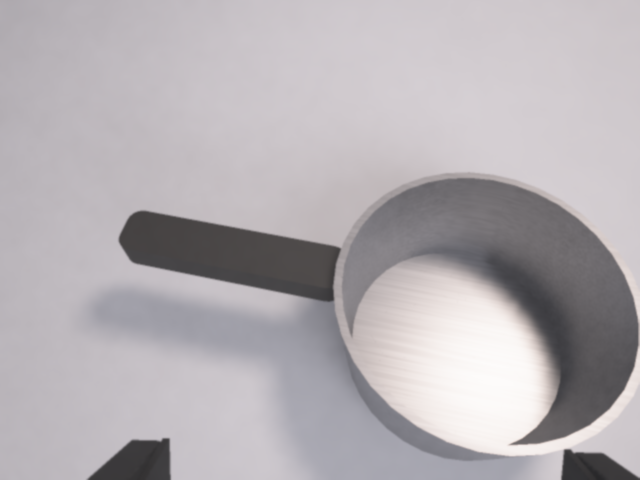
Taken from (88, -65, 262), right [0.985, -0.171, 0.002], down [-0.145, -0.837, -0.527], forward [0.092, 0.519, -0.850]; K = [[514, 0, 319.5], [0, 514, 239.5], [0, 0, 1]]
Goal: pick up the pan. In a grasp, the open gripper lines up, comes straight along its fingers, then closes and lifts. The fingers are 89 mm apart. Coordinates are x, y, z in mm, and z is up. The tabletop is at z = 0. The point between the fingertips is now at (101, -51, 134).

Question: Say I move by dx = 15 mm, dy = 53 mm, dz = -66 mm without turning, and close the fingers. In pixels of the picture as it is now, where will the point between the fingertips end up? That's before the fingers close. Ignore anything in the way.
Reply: (359, 346)

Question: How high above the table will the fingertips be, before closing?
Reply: 68 mm

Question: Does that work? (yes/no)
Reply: no

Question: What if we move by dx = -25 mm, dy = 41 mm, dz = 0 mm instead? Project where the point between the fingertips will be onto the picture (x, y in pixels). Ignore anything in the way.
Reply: (239, 327)

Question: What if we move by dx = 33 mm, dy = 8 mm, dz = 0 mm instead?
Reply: (490, 412)

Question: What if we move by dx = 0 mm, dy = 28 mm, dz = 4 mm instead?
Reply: (341, 350)

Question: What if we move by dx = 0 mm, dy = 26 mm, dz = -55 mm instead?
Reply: (336, 414)
